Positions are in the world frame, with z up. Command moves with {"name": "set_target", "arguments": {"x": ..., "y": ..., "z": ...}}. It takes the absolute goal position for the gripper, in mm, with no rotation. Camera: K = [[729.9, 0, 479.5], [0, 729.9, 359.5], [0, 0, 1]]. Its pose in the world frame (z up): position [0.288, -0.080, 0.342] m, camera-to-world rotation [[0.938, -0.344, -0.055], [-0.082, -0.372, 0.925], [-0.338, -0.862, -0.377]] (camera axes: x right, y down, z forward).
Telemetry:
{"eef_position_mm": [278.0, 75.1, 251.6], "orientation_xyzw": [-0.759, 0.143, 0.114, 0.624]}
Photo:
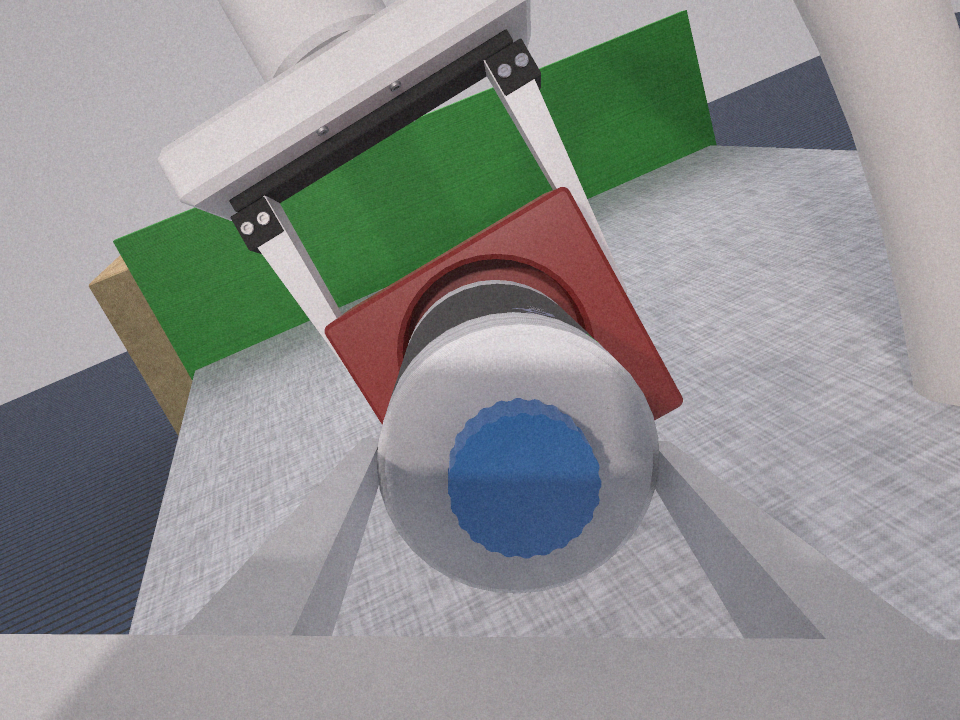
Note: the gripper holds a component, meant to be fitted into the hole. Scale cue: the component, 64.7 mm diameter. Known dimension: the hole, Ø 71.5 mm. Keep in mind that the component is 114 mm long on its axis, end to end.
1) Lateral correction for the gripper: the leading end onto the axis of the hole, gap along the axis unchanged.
{"name": "set_target", "arguments": {"x": 279.9, "y": 75.6, "z": 254.0}}
